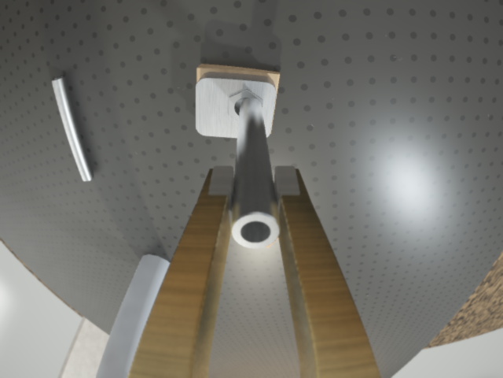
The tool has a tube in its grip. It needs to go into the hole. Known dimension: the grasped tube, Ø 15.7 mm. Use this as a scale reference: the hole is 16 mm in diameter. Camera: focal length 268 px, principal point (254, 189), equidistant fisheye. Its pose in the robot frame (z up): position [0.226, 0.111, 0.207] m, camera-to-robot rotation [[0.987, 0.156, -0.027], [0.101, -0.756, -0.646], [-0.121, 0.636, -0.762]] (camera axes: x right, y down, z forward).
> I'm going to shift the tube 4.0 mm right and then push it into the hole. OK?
Not yet. That move goes the wrong way. Tilt the tube's back end 6° farther from the camera, pivoting on its tip. Shift the tube 4.0 mm left. Then guide it straight in.

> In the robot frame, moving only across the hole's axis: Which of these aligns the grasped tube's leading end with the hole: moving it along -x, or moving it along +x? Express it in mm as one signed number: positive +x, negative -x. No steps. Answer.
-4.0

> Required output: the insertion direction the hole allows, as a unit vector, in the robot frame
[-0.12, 0.00, -0.99]

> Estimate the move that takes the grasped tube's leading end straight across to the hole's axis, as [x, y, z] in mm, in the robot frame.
[-4.0, -0.6, 0.5]

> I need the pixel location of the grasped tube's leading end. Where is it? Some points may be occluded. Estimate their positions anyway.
(250, 107)

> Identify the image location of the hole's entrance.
(245, 107)

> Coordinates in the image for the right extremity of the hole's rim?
(256, 108)

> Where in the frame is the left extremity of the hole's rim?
(234, 107)

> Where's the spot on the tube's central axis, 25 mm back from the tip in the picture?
(251, 119)

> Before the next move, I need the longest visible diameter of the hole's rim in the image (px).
22

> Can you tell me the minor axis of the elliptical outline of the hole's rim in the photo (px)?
20

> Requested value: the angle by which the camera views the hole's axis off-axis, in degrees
23

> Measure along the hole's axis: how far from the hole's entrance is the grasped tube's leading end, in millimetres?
0.9 mm

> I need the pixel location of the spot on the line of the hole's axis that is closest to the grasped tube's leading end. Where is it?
(245, 108)

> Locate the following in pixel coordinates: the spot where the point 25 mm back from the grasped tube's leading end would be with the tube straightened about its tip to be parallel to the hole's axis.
(250, 123)

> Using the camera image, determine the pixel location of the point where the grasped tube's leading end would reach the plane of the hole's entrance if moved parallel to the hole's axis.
(250, 107)
